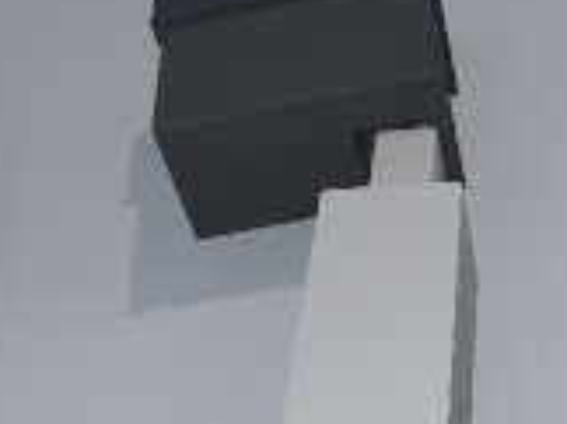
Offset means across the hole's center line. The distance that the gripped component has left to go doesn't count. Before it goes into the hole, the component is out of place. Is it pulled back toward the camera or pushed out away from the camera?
Pulled back
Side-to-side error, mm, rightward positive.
3.2 mm
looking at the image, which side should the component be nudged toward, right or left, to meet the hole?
left
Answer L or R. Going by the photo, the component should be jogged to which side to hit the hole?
L
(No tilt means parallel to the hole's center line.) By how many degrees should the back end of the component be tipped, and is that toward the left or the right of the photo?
9°, toward the right.
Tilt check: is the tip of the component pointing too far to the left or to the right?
right
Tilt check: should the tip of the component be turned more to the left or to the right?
left
